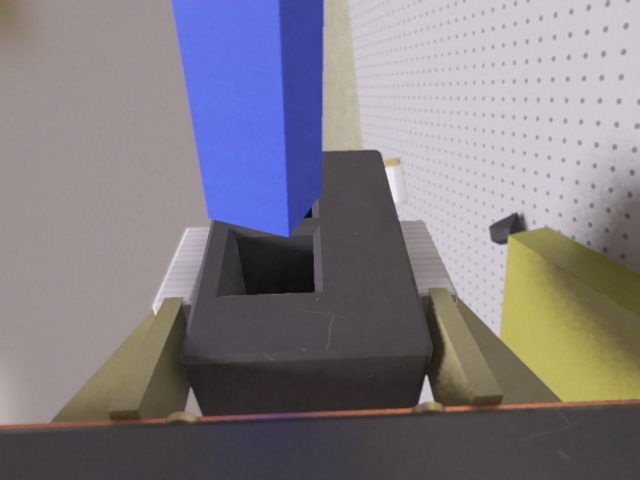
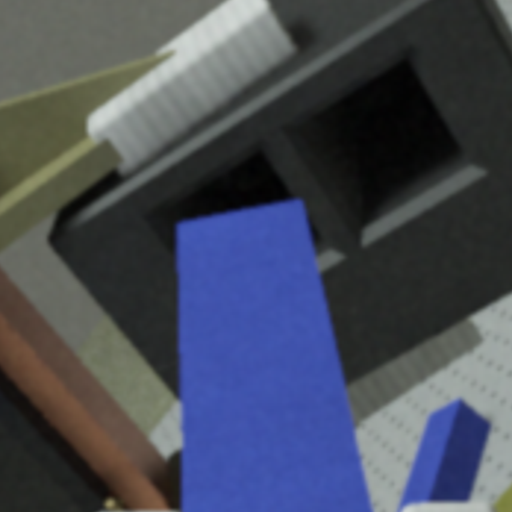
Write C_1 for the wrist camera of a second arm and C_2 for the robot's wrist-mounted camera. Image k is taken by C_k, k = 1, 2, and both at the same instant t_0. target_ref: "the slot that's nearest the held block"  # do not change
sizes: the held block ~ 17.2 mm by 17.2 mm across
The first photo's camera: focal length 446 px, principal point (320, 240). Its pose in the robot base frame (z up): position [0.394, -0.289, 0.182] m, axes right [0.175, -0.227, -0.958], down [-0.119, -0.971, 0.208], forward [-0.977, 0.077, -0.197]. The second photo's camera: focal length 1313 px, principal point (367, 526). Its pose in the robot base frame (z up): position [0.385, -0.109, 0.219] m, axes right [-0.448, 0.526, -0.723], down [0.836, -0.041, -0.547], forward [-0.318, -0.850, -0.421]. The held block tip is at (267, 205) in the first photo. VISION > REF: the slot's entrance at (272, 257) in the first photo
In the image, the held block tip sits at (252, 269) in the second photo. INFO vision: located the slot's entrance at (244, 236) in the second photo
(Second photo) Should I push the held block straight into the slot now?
No. Tilt the held block's rear end 5° to the left and 2° further from the camera, pivoting on its tip. Roll it 23° anticlockwise, as seen from its rear end. Move the held block 1.5 mm to the left and 1.1 mm further from the camera. Then push it straight in.
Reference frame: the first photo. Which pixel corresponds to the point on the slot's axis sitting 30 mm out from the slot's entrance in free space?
(257, 134)
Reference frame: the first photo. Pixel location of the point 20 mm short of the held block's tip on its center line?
(260, 109)
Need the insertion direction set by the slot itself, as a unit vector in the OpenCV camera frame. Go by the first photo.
[0.02, 0.75, 0.66]
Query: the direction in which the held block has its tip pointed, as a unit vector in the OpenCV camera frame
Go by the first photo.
[-0.01, 0.80, 0.59]
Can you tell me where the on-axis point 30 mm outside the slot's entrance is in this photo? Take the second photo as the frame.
(236, 331)
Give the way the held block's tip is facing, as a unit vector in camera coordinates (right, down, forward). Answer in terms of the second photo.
[-0.12, -0.57, 0.81]
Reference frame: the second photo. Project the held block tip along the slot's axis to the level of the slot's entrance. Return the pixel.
(255, 230)
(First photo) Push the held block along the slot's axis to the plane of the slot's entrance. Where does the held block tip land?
(273, 252)
